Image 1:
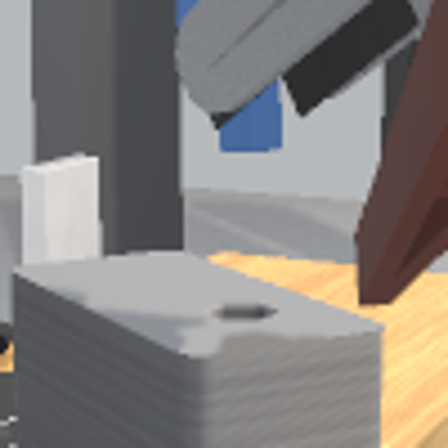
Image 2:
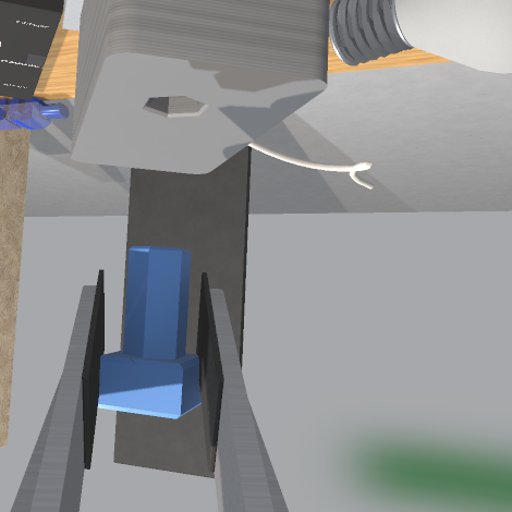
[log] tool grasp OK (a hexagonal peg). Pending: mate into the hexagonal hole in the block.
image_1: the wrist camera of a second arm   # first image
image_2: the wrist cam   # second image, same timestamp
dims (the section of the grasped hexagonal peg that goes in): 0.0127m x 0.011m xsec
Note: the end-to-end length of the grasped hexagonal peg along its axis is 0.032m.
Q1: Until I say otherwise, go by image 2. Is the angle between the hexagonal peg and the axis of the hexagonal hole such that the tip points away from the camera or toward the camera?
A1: toward

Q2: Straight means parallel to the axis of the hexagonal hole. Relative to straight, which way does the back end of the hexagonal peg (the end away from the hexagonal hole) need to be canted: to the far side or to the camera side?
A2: Camera side

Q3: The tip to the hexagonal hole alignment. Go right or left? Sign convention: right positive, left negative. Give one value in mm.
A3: 1

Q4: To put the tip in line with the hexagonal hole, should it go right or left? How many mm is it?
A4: 1 mm right

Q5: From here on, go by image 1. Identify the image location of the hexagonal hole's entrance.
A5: (240, 311)

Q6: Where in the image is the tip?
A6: (250, 150)

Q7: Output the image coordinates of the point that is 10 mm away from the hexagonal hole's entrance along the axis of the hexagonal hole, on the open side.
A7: (240, 257)

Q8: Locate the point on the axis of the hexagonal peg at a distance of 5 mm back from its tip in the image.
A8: (249, 122)

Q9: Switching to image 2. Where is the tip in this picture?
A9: (160, 248)

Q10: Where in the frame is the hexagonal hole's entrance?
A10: (175, 107)

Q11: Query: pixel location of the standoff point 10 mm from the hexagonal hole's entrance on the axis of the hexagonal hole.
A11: (172, 154)

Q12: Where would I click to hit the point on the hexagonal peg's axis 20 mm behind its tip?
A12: (154, 348)

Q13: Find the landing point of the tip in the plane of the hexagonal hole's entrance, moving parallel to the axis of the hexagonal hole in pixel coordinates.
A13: (168, 105)

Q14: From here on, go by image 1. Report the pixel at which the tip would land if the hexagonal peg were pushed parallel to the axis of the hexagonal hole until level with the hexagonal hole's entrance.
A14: (249, 310)

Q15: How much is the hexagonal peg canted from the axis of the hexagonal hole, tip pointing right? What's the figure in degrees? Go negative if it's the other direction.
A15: 2
